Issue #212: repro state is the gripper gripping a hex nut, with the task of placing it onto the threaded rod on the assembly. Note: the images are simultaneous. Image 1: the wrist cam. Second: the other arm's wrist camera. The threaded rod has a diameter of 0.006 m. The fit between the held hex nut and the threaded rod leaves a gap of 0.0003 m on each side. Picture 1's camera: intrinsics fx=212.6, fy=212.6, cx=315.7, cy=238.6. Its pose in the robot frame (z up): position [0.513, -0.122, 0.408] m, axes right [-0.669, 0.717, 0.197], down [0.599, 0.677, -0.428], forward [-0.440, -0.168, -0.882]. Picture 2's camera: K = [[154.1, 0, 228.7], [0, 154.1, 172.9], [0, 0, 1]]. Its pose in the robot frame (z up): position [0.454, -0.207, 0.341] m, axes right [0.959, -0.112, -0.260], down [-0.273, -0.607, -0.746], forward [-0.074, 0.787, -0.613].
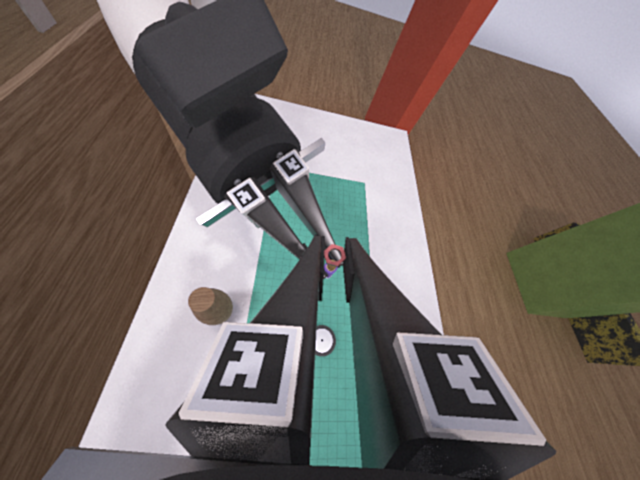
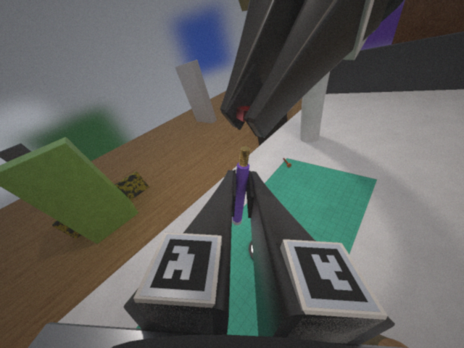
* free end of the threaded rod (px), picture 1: (332, 264)
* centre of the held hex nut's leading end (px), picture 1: (334, 256)
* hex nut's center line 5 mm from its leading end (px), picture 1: (334, 254)
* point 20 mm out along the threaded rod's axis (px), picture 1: (334, 260)
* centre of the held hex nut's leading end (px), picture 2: (246, 118)
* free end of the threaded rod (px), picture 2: (245, 148)
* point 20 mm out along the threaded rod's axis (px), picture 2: (249, 114)
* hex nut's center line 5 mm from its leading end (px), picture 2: (247, 108)
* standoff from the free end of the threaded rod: 18.3 mm
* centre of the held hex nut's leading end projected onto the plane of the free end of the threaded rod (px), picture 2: (243, 149)
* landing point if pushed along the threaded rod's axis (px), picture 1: (331, 261)

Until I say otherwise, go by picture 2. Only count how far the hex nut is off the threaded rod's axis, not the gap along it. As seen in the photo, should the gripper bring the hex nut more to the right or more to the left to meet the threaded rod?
It should bring it more to the right.

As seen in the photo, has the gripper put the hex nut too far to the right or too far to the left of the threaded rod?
It has put it too far to the left.

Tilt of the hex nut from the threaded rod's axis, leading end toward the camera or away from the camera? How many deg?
0 degrees

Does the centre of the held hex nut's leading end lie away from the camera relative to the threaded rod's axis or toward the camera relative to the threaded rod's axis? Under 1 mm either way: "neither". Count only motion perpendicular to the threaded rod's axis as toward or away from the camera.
toward

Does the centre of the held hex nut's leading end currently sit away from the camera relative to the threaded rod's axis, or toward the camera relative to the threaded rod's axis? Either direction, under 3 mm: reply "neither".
neither
